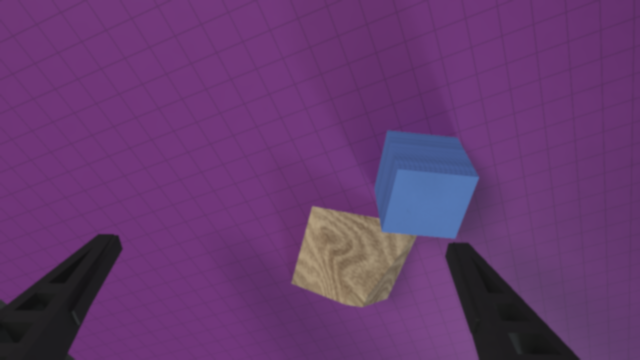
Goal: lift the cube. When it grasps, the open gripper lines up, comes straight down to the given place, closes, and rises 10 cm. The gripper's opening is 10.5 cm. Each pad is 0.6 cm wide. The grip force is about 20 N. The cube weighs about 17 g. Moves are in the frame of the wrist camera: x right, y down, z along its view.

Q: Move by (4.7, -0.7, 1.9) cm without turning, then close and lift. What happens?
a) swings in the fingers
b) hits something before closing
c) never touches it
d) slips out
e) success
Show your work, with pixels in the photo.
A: Open fingertips: (274, 213) and (557, 220)
Their height above the table: 1.9 cm
Way in: clear.
The fingers overlap it by 0.8 cm from their tips.
Width at the pads: 2.6 cm
Once gripped, the pads press on it head-on.
Weight: about 17 g
Center of mass: (420, 183), 1.2 cm horizontally from the middle of where it's gripped
The pads can hold that.
Answer: e
